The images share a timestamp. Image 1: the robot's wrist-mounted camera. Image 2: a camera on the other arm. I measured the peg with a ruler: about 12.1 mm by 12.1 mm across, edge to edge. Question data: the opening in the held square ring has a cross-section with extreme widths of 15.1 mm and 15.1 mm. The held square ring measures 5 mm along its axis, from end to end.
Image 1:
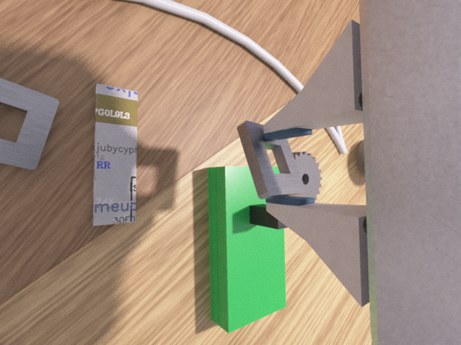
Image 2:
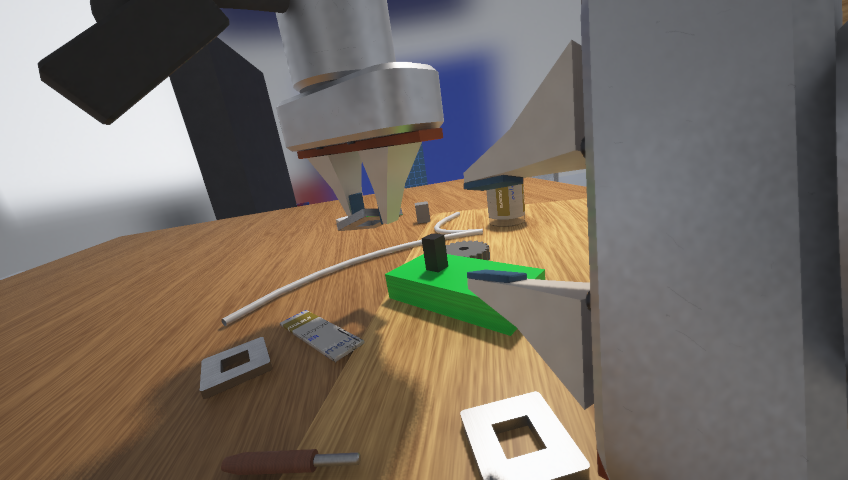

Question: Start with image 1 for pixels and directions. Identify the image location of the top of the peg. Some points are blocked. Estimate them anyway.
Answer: (285, 218)
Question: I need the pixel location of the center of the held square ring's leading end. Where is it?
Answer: (268, 163)
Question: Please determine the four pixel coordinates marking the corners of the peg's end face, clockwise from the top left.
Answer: (277, 208), (291, 206), (292, 226), (278, 229)
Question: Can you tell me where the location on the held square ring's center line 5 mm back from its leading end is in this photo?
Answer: (276, 159)
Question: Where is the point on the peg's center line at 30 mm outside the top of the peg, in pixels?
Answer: (330, 225)
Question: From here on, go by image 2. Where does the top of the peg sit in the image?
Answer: (432, 236)
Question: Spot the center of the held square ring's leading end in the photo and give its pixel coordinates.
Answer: (370, 223)
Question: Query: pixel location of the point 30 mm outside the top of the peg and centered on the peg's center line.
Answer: (427, 196)
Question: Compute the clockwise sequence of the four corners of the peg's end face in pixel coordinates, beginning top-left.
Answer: (421, 238), (431, 233), (444, 234), (433, 239)
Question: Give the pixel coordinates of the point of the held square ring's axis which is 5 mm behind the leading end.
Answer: (369, 216)
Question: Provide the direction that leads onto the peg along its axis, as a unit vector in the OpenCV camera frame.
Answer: [0.14, 0.95, 0.28]
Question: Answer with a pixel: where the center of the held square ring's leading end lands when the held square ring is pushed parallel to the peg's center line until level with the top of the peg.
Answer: (374, 244)
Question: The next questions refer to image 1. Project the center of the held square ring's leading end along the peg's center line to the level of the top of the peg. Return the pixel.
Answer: (246, 164)
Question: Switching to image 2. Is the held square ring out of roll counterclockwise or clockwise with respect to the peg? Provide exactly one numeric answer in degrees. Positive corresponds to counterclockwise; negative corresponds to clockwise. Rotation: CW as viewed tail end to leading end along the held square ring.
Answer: 1
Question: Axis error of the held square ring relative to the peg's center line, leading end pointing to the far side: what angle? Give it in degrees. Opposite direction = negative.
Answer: -24
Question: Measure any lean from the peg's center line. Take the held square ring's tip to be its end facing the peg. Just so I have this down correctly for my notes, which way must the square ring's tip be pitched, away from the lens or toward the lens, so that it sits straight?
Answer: Away
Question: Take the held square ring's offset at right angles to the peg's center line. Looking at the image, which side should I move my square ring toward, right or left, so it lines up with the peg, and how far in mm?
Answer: Right, 43.0 mm
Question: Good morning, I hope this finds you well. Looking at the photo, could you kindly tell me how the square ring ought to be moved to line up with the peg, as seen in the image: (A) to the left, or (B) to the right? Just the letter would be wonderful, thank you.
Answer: B
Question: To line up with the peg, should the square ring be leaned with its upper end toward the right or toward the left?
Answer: Its upper end should be leaned toward the right.
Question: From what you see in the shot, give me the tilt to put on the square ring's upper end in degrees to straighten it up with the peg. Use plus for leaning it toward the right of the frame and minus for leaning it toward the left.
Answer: 4°
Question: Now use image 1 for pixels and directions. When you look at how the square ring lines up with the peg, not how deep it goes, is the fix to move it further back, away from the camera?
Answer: Yes
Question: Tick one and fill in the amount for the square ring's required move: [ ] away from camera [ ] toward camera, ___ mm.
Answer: Away from camera, 32.1 mm
